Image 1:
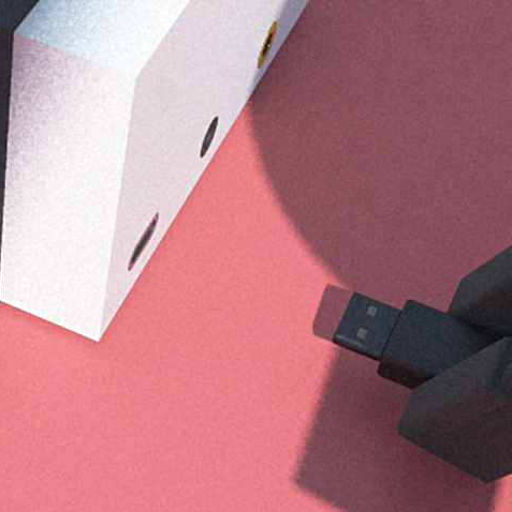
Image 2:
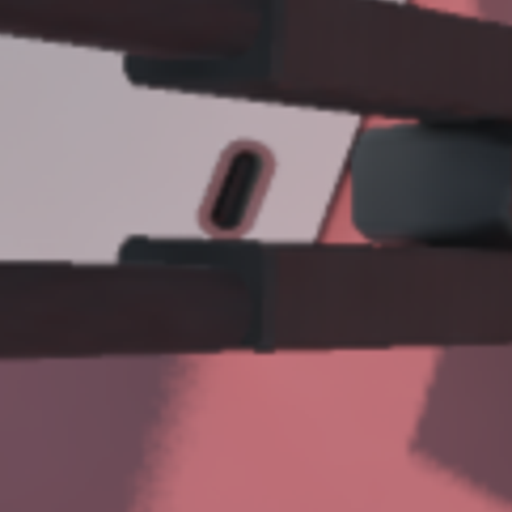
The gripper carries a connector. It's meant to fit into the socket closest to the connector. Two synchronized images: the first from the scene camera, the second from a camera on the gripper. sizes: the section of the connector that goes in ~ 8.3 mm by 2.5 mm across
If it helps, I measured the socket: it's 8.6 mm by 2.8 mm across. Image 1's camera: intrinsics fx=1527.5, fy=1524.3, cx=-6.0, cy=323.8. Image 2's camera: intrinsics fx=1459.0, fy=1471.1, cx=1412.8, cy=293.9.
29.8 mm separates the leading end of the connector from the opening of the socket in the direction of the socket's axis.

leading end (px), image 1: (342, 316)
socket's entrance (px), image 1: (143, 241)
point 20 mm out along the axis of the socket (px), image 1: (274, 293)
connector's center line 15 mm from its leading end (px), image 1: (448, 358)
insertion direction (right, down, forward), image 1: [-0.89, -0.38, 0.27]
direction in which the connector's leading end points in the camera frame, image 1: [-0.89, -0.38, 0.27]
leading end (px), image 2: (365, 186)
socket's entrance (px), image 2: (237, 189)
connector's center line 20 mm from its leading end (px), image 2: (476, 186)
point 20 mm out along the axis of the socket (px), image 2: (325, 189)
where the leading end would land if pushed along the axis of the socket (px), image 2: (229, 187)
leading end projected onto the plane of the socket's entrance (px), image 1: (144, 238)
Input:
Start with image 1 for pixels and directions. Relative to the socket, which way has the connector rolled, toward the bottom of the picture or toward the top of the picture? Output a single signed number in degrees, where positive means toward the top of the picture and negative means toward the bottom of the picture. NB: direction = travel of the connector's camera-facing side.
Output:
-16.3
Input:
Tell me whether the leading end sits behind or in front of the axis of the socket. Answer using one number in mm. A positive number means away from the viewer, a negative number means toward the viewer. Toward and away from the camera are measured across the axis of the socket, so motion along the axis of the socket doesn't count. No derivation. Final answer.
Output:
-0.5
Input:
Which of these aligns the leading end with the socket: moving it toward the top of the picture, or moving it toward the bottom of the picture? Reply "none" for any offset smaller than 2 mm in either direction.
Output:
none
